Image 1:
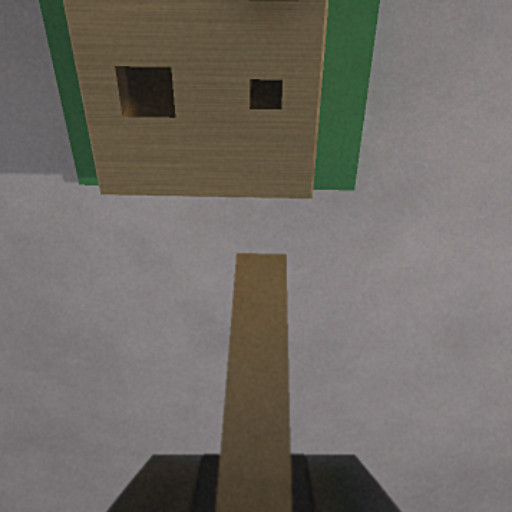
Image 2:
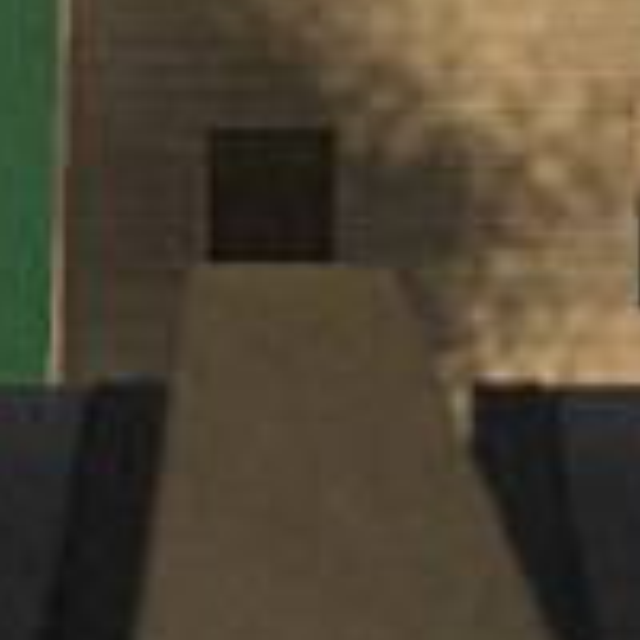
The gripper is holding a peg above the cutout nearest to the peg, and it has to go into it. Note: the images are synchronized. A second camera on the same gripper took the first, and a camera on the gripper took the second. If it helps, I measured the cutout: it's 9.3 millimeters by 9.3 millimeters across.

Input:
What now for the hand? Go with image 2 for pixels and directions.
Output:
It's lined up and straight, so guide it straight in.
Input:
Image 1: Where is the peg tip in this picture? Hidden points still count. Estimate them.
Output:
x=261, y=271
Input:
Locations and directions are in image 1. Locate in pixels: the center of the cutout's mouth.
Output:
x=265, y=94
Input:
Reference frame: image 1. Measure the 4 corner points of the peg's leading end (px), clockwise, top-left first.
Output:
x=236, y=252, x=286, y=254, x=284, y=289, x=237, y=288
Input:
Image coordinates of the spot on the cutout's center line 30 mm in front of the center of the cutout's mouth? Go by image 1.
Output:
x=264, y=150
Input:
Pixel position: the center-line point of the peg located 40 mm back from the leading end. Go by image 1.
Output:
x=254, y=483
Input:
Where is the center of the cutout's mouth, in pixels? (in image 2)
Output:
x=271, y=195
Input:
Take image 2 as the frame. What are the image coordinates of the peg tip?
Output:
x=289, y=371
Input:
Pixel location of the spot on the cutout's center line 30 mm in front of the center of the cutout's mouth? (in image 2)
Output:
x=277, y=248
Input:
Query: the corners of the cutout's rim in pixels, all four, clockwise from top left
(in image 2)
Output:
x=208, y=128, x=336, y=128, x=336, y=263, x=206, y=263
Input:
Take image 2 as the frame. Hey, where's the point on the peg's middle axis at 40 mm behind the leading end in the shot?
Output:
x=315, y=607
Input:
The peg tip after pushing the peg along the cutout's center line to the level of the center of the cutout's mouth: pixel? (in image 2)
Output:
x=272, y=196
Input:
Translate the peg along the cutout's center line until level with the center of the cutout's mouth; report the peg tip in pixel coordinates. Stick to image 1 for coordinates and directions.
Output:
x=265, y=94
